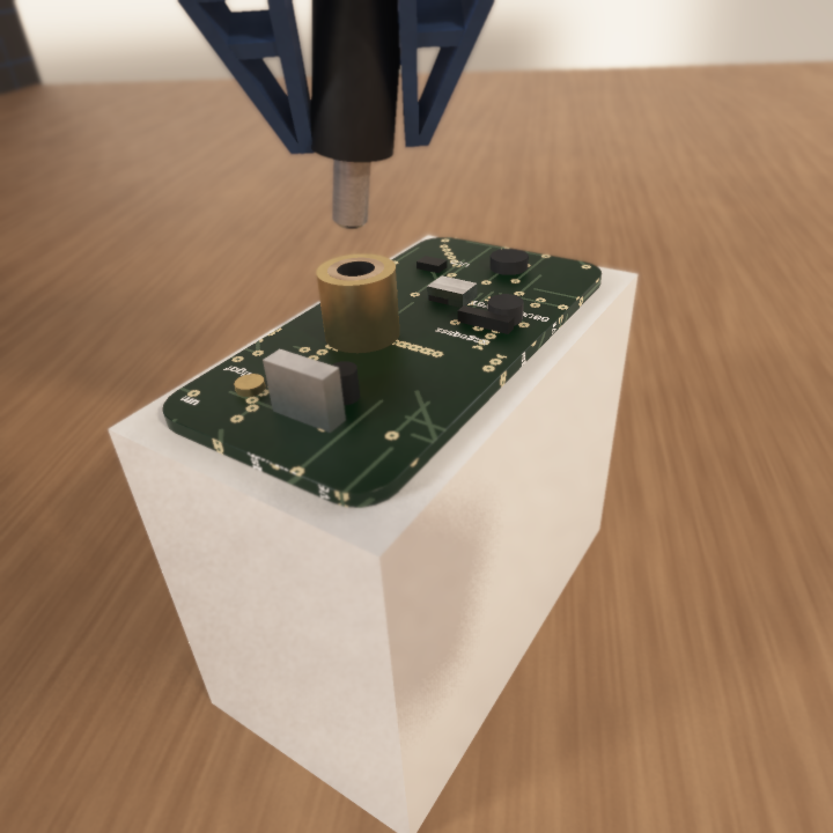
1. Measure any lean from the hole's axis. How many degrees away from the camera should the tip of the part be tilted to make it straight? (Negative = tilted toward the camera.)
-2°
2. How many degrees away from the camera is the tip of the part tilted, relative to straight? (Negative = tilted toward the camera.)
2°
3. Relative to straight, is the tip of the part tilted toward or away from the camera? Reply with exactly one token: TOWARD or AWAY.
AWAY
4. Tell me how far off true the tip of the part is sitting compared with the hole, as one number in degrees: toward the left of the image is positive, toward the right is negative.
8°
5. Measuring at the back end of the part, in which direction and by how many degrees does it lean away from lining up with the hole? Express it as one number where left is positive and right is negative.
-8°
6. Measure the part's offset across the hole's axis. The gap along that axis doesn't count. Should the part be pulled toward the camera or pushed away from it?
pushed
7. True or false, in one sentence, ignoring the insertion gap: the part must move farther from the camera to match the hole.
True, it must move farther from the camera.
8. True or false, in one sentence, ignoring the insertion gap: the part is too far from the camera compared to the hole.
False, it is not too far from the camera.
